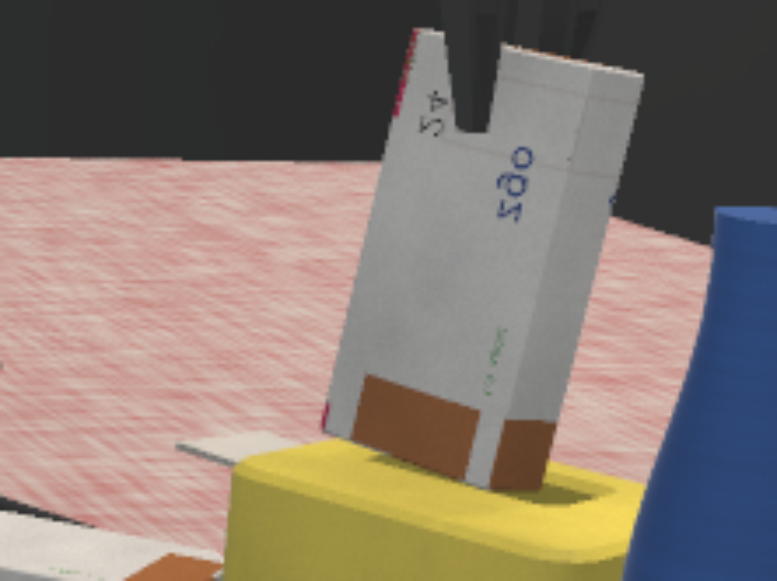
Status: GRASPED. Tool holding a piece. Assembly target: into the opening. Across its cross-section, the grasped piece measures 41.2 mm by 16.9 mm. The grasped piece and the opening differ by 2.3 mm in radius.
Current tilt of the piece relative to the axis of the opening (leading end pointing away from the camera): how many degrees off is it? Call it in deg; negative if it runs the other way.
-4.1
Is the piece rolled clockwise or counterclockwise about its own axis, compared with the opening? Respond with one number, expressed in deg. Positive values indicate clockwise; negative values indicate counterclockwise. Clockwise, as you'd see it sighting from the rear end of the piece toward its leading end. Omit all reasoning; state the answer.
4.0
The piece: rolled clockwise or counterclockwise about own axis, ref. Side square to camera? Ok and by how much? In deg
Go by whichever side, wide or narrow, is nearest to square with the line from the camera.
36.0 deg clockwise
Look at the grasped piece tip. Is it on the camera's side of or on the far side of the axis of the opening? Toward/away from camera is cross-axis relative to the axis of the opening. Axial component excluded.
camera's side
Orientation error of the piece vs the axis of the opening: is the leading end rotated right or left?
left
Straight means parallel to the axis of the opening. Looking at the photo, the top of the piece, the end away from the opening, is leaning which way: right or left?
right
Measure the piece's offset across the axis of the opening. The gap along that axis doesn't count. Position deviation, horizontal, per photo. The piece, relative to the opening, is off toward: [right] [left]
Left
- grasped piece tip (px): (427, 461)
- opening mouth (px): (478, 470)
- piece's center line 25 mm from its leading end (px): (458, 334)
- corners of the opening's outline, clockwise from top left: (349, 452), (413, 439), (612, 489), (550, 505)
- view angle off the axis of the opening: 76.9 deg
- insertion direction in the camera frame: [-0.06, 0.97, 0.23]
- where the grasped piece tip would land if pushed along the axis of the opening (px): (425, 484)
